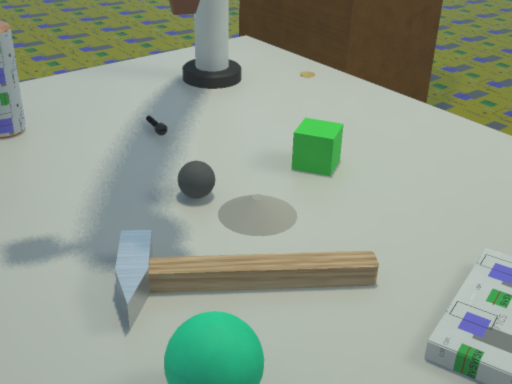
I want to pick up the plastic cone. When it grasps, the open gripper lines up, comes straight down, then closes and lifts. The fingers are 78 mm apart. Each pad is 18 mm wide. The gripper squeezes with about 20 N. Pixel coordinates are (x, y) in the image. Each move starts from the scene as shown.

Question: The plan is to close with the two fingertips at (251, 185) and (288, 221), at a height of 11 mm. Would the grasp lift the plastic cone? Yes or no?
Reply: No

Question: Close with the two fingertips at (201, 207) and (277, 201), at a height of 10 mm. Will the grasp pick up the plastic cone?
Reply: No.

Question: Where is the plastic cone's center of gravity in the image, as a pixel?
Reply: (257, 209)
